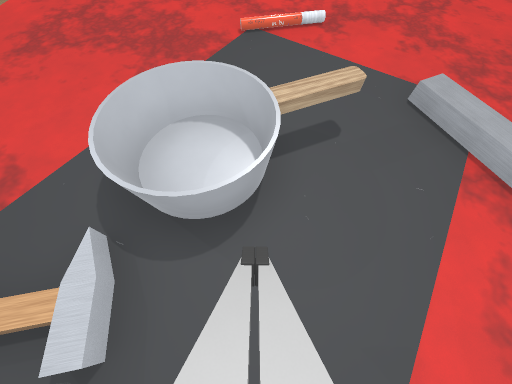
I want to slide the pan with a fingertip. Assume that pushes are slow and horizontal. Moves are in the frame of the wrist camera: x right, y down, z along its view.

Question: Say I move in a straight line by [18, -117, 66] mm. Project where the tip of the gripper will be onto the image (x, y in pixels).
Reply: [276, 102]

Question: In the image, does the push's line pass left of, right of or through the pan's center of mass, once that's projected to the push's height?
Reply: Right of it

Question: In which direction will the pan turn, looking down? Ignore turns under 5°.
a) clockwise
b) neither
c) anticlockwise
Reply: c

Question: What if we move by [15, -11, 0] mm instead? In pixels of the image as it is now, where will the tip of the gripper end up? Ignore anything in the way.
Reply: [280, 239]

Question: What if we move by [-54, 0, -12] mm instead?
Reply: [152, 264]
